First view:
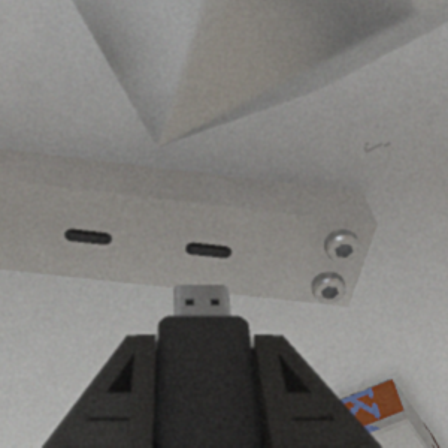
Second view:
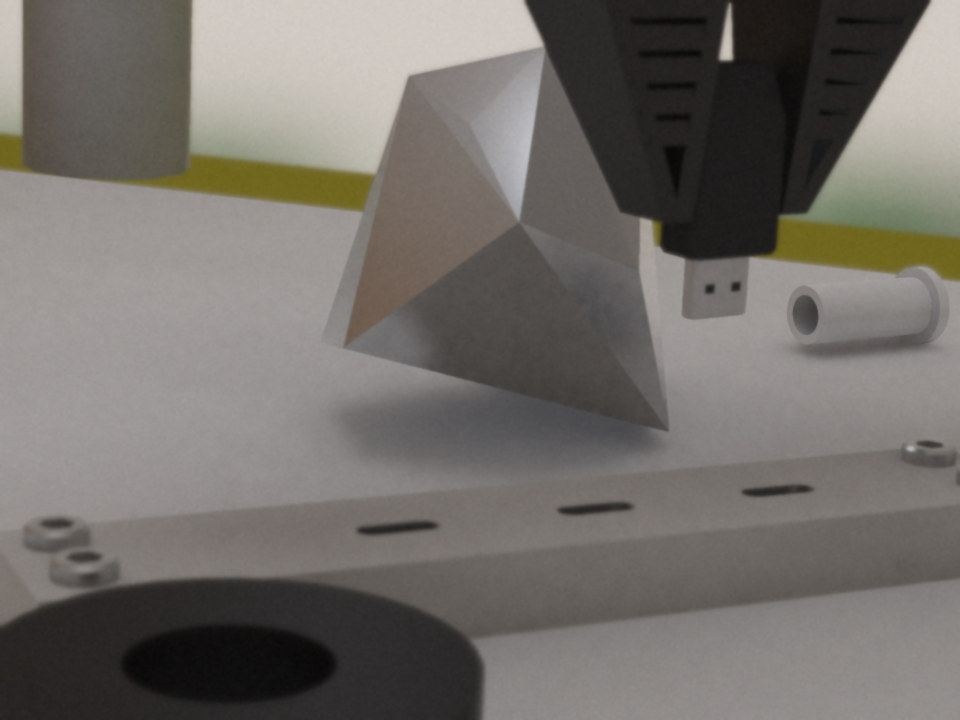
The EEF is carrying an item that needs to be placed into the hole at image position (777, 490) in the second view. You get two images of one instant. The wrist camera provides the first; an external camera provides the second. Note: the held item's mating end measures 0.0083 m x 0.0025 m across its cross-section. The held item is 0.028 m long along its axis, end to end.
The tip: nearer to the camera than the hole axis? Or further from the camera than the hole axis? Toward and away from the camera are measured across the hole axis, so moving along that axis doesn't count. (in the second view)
further
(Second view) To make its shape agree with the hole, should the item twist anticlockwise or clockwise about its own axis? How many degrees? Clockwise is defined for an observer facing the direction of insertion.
8° clockwise
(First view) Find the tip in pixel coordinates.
(201, 289)
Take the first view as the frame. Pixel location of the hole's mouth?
(208, 250)
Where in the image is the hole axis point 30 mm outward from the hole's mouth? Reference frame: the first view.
(220, 421)
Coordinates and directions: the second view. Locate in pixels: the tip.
(713, 315)
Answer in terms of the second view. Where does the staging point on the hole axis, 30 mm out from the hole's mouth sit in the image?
(799, 217)
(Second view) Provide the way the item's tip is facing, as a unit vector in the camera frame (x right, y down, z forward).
[-0.04, 0.97, 0.23]
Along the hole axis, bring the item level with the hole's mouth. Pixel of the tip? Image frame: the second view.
(702, 469)
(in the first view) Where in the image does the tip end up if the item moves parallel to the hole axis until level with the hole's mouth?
(197, 206)
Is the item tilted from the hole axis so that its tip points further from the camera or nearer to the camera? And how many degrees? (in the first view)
0°
